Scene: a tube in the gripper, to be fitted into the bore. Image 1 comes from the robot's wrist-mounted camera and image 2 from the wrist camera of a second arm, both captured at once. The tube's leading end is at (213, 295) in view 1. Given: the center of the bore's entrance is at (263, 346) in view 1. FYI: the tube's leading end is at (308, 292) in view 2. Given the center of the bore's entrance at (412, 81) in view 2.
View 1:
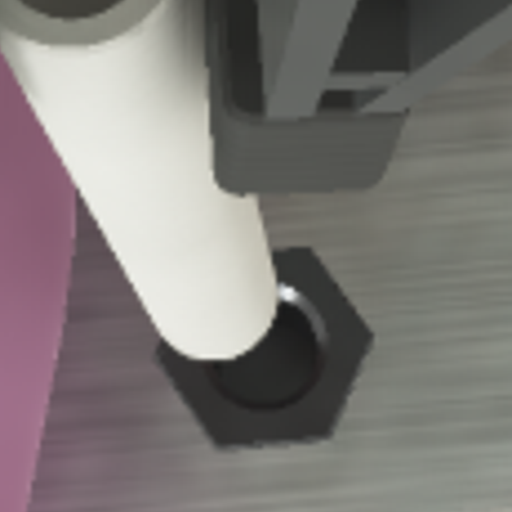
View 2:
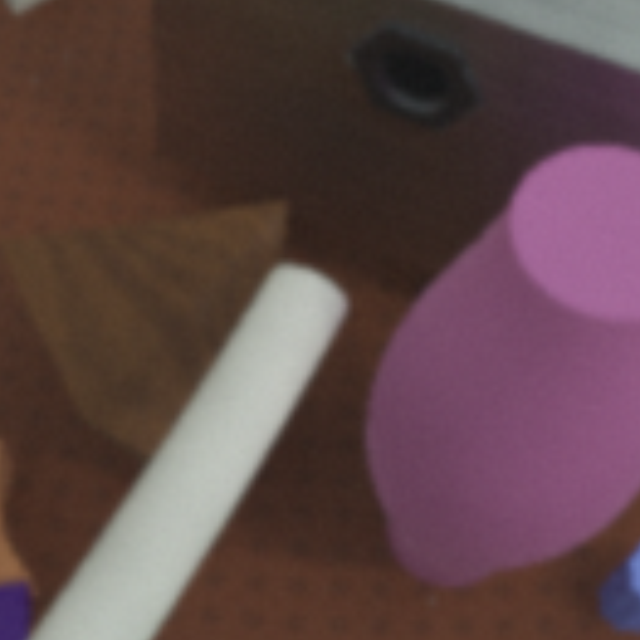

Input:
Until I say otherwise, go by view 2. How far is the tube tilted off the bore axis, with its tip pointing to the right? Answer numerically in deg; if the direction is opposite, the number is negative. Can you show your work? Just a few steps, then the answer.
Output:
Tip at (308, 292)
50 mm back along its center line: (150, 550)
If it were straight, that would be at (145, 546)
The difference has a component of 6.0 px to the right
At about 7.1 px/mm, that's 6.0 / 7.1 = 0.8 mm
Its back end leans asin(0.8 / 50) = 1° that way, so its tip points to the left
Final answer: -1

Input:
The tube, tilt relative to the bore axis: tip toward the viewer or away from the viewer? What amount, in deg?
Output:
0 degrees

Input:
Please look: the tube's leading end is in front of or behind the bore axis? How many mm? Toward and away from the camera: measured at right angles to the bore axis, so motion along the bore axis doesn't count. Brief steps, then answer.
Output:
Tip at (308, 292), bore at (412, 81)
Gap along the axis ≈ 51.8 mm
Pushed straight in, it lands at (431, 79)
Its miss has a component of 10.7 px toward the viewer
Scale that way ≈ 3.37 px/mm
Offset = 10.7 / 3.37 = 3.2 mm
Final answer: 3.2 mm in front

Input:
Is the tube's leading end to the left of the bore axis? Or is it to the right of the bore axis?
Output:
Right

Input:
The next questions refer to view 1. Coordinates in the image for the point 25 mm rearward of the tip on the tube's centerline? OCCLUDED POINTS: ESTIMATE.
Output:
(192, 244)

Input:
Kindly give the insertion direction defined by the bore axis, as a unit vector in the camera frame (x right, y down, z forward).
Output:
[0.08, 0.31, 0.95]

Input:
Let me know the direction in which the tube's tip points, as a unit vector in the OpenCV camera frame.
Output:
[0.09, 0.32, 0.94]

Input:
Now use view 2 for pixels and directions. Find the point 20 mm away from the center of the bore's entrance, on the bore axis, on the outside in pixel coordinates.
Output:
(369, 156)

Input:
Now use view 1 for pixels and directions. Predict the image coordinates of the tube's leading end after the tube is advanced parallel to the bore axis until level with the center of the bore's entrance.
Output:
(237, 369)
